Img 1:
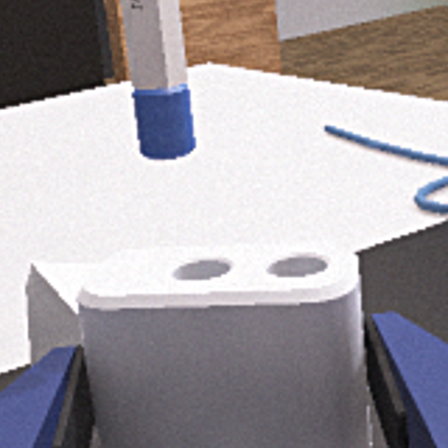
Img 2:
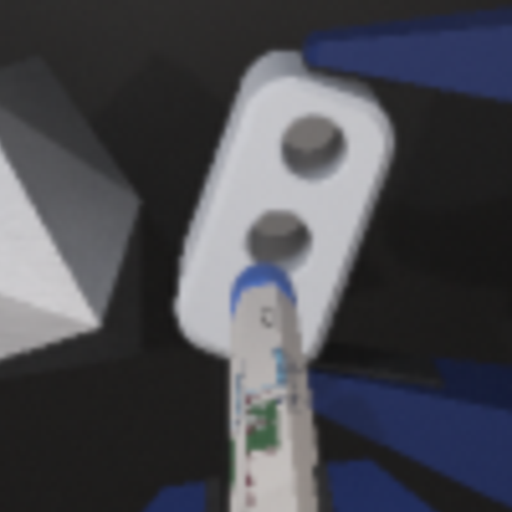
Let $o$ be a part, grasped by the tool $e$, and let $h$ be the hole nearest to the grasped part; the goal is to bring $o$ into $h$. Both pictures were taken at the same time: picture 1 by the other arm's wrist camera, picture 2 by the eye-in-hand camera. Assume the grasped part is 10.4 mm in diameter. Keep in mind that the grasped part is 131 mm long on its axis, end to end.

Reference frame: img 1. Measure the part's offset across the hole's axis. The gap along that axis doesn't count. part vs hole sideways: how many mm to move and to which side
3.4 mm, right
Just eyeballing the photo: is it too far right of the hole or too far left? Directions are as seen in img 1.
It's too far left.
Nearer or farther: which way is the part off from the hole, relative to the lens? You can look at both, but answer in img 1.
Farther
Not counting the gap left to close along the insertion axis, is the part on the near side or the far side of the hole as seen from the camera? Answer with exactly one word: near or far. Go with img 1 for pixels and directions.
far
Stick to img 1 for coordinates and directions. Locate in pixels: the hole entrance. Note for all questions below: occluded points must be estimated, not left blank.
[200, 268]
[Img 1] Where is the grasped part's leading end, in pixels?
[168, 154]
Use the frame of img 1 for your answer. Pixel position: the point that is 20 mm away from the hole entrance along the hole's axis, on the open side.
[188, 164]
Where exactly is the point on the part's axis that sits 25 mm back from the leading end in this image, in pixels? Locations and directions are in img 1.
[151, 17]
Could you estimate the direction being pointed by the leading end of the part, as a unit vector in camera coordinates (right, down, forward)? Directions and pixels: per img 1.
[0.11, 0.96, 0.26]
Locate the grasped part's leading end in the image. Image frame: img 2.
[263, 292]
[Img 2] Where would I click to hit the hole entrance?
[280, 244]
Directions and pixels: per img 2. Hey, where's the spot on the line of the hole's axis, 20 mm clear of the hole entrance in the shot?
[283, 272]
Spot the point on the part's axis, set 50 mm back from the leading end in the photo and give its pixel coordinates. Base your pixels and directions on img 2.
[269, 386]
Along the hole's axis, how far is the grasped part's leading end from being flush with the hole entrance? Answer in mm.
21.6 mm
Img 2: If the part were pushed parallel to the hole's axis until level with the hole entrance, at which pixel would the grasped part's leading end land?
[261, 261]
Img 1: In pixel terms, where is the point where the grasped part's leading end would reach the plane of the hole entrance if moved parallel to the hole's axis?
[182, 264]
